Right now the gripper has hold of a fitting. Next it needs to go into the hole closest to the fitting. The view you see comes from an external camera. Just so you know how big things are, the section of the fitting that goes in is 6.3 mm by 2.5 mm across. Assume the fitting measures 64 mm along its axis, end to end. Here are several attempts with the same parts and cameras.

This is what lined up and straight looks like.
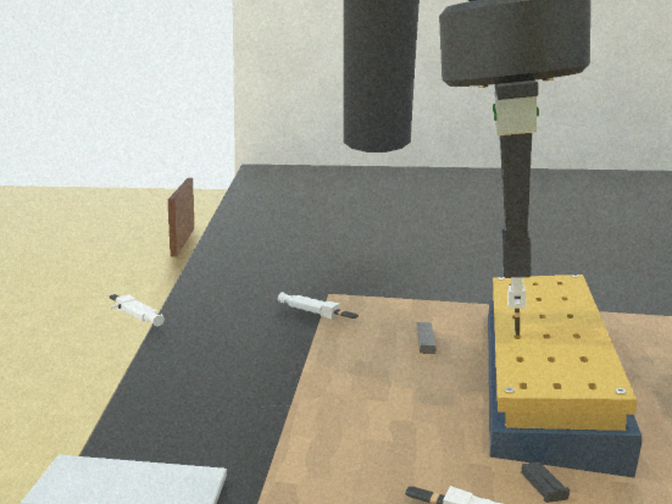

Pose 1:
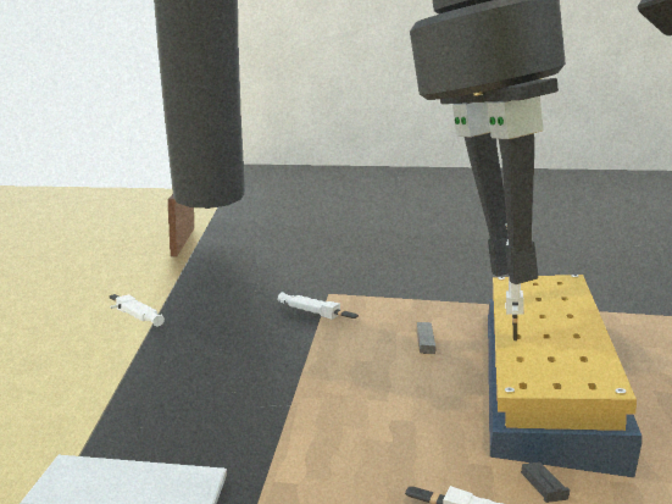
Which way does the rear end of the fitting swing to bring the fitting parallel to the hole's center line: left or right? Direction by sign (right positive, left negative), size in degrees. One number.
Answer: 0.0
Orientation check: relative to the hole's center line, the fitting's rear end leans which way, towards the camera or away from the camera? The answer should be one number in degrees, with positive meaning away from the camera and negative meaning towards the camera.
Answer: -2.1
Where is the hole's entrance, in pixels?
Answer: (517, 336)
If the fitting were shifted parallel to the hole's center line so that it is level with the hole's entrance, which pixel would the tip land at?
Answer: (515, 339)
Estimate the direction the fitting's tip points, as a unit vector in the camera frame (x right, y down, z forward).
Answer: [0.13, 0.93, 0.34]

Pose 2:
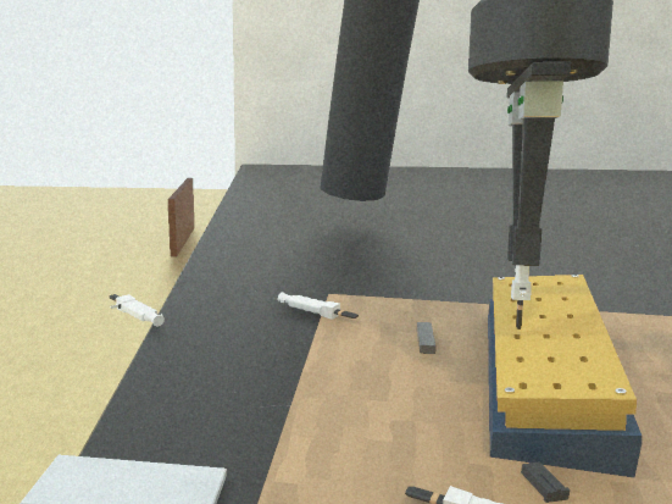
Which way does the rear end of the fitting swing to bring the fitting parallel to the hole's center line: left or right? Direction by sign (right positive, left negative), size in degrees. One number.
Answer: -4.3
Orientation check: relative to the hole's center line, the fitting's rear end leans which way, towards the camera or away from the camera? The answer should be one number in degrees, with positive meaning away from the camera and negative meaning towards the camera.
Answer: 10.3
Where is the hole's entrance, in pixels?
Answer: (517, 336)
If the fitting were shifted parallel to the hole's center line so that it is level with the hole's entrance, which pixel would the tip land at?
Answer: (518, 334)
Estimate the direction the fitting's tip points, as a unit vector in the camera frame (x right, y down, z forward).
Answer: [-0.01, 0.99, 0.17]

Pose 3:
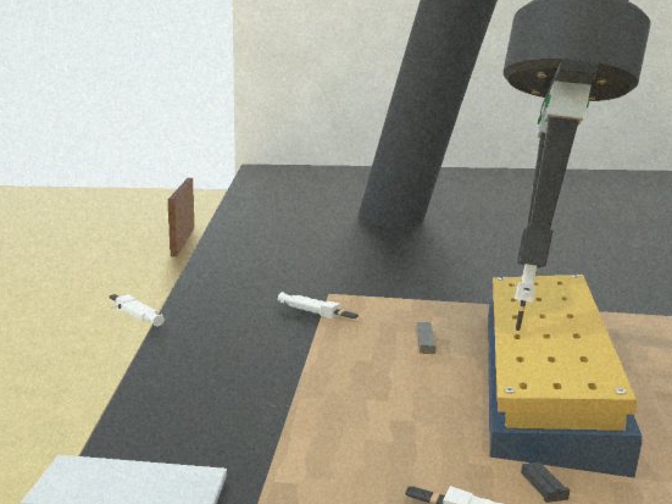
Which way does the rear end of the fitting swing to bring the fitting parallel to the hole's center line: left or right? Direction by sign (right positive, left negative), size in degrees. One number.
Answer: -11.7
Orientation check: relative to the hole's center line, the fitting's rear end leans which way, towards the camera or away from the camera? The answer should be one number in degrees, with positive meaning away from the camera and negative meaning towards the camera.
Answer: 18.7
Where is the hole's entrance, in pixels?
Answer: (517, 336)
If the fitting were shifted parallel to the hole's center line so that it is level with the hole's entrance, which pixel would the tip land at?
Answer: (517, 335)
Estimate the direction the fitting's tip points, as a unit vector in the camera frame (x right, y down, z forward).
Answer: [-0.18, 0.98, 0.07]

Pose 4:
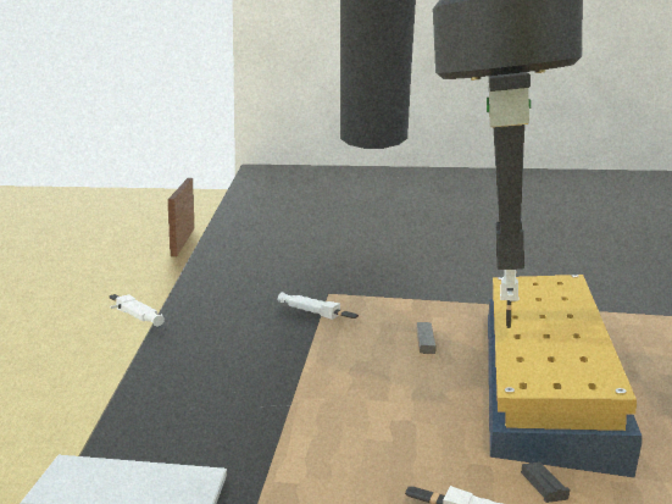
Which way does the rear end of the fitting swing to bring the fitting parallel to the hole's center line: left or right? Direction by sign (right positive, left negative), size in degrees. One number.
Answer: -2.2
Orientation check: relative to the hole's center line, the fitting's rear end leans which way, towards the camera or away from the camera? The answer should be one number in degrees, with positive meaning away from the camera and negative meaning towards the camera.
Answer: 2.6
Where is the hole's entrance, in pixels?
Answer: (517, 336)
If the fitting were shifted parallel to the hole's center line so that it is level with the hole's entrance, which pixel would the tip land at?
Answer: (508, 336)
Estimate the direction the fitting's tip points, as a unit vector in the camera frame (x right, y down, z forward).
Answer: [0.07, 0.96, 0.28]

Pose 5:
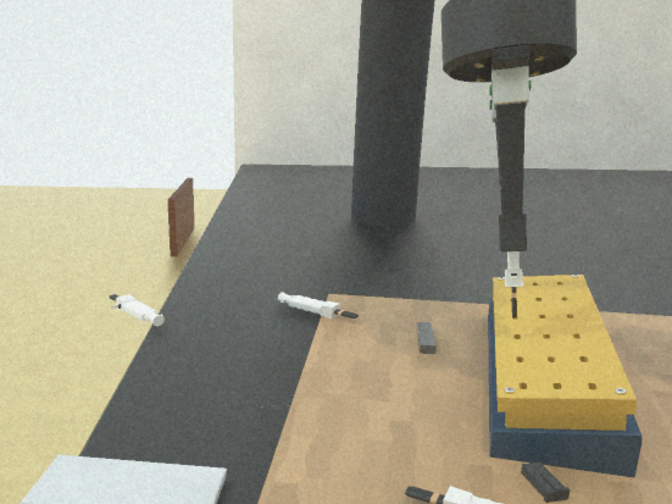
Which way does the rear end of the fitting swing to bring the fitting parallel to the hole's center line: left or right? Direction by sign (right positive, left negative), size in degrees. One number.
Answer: 0.5
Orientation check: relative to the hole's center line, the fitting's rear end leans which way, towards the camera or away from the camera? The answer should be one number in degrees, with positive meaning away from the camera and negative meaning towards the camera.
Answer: 20.0
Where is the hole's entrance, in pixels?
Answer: (517, 336)
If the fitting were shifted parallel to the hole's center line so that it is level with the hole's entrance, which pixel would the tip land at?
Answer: (514, 336)
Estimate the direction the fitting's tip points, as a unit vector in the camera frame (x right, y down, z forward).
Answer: [0.02, 1.00, -0.02]
